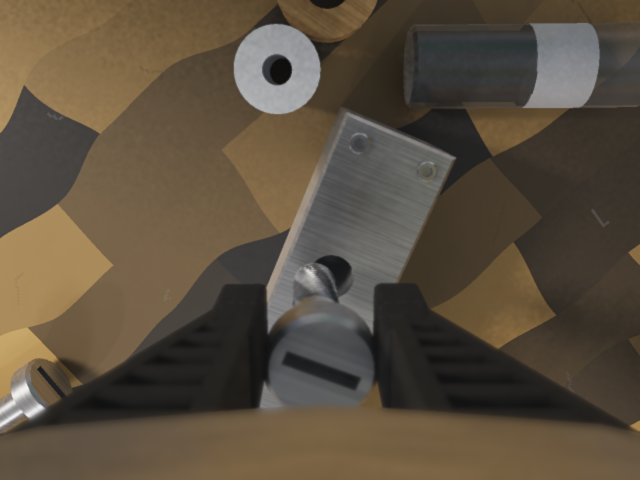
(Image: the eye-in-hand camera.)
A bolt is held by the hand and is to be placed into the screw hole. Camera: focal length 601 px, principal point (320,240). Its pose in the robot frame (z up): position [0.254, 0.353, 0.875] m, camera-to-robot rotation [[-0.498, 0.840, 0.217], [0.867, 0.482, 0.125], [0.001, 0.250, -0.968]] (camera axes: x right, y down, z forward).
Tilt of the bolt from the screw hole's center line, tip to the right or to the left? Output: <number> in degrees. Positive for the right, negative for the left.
-2
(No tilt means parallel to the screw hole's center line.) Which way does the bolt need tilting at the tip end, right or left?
Right
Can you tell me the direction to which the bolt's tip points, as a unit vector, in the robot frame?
[0.02, -0.03, -1.00]
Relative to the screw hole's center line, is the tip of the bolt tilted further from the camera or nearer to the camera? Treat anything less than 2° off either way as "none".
none
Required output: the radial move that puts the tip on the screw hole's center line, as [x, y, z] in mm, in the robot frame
[-0.7, 4.4, 0.0]
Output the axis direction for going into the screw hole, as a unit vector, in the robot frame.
[0.00, 0.00, -1.00]
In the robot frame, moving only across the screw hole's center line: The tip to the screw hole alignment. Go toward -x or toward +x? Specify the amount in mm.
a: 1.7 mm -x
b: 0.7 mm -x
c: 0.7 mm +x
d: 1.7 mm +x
b
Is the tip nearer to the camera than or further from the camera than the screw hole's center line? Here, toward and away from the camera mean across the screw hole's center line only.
Nearer
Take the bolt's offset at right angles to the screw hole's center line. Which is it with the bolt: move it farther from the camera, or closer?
Move it farther from the camera, 1.7 mm.
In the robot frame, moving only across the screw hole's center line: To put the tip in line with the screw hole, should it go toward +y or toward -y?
+y
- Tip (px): (314,282)
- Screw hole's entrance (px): (331,277)
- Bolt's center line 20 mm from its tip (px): (316,314)
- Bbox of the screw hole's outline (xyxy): [308, 255, 353, 298]
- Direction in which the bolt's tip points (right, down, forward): [-0.04, -0.25, 0.97]
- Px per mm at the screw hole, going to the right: 4.0
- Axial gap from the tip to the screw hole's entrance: 9.2 mm
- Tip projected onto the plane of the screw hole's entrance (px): (314,270)
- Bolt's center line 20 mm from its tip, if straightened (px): (313,314)
